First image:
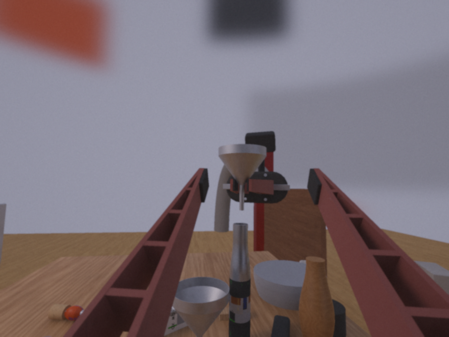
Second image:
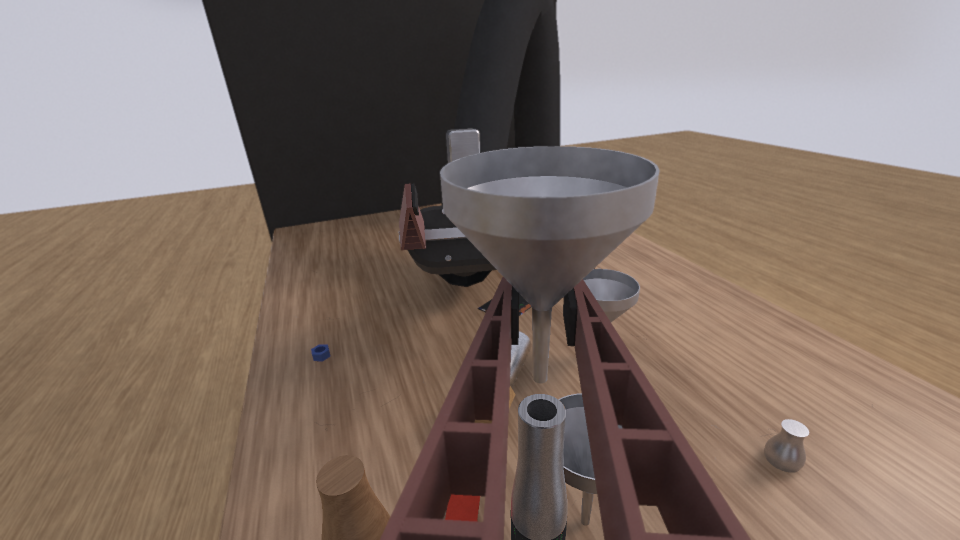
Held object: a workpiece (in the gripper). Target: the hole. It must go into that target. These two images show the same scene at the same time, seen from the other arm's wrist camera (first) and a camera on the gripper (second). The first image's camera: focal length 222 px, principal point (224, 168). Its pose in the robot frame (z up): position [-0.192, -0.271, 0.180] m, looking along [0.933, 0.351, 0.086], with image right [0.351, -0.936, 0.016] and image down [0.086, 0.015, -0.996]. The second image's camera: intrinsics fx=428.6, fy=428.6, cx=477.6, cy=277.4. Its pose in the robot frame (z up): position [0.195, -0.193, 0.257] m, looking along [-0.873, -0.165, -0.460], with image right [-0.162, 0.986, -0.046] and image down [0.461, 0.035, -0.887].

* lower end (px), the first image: (241, 210)
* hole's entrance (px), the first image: (240, 223)
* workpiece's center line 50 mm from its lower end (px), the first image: (242, 169)
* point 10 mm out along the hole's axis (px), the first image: (240, 215)
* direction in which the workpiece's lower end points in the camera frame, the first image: [-0.02, 1.00, -0.08]
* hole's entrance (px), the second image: (541, 409)
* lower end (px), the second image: (540, 378)
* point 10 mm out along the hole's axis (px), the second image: (542, 389)
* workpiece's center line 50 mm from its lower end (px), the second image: (543, 252)
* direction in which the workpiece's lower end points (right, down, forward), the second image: [0.05, 0.89, 0.46]
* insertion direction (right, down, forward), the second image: [0.05, 0.89, 0.46]
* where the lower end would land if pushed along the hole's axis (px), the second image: (539, 411)
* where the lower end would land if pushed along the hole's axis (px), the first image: (241, 223)
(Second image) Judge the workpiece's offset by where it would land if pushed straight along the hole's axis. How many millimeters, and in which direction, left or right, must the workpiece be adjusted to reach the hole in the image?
1.0 mm, right
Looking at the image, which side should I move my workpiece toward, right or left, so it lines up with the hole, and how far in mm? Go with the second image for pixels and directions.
Right, 1.0 mm
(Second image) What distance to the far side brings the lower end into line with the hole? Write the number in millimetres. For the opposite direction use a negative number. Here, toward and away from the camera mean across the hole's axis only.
1.2
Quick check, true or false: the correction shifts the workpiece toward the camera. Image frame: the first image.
True
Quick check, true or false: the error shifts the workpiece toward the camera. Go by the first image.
False
